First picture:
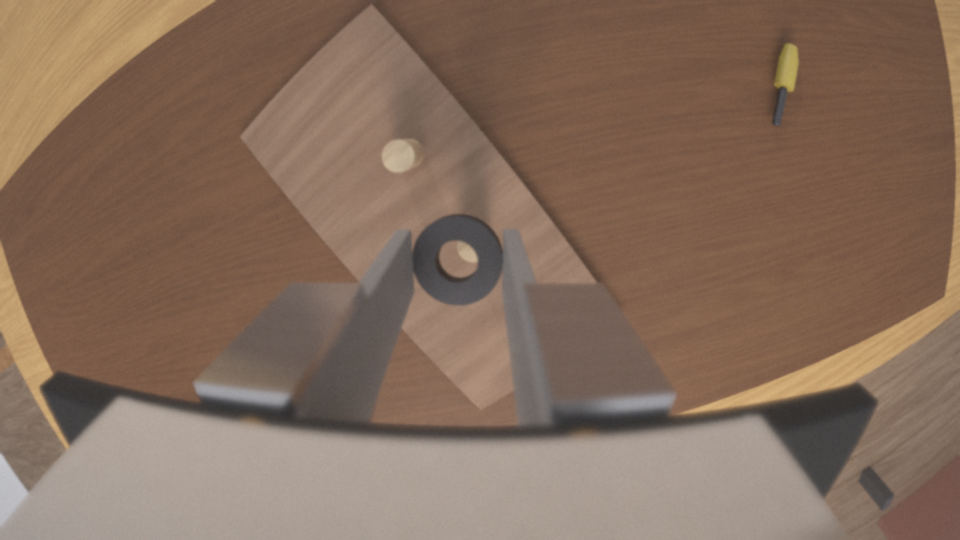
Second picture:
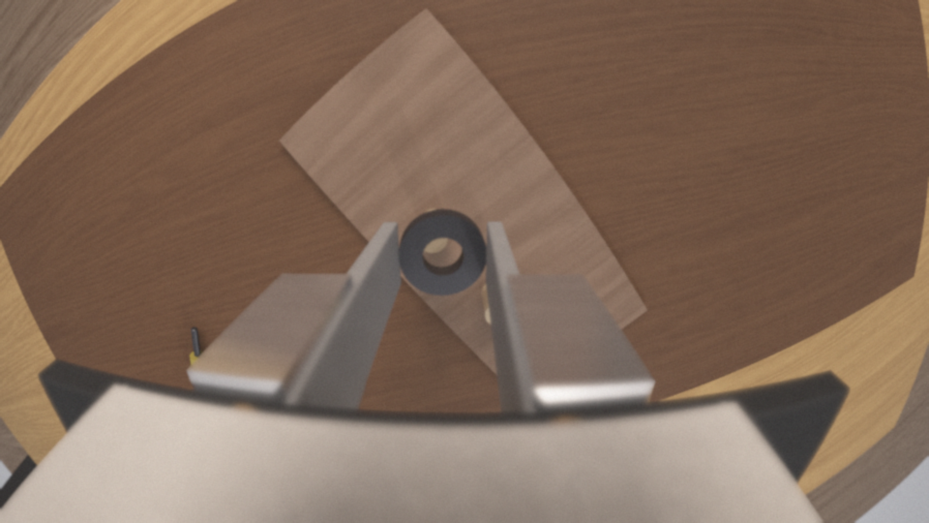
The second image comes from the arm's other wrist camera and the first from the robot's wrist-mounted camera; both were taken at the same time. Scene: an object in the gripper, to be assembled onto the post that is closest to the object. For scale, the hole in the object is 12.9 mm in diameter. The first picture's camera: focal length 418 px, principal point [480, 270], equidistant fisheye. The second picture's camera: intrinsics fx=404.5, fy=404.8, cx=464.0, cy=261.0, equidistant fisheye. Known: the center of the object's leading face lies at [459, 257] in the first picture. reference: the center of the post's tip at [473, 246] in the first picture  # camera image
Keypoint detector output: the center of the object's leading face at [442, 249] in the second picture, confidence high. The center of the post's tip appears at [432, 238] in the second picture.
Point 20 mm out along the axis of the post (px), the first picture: [470, 264]
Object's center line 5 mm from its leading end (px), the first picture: [457, 261]
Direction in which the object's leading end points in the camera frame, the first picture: [0.11, -0.24, 0.96]
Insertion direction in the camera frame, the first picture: [0.03, -0.32, 0.95]
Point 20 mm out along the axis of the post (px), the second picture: [429, 259]
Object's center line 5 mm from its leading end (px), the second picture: [443, 255]
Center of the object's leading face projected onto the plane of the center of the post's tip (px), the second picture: [442, 237]
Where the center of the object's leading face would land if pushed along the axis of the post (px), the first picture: [462, 247]
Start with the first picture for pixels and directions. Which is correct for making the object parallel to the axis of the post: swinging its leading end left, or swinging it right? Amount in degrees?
5° left
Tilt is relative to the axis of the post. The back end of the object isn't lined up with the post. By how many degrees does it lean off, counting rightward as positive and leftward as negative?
-5°
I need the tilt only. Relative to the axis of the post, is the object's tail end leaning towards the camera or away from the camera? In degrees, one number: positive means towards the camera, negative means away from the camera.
3
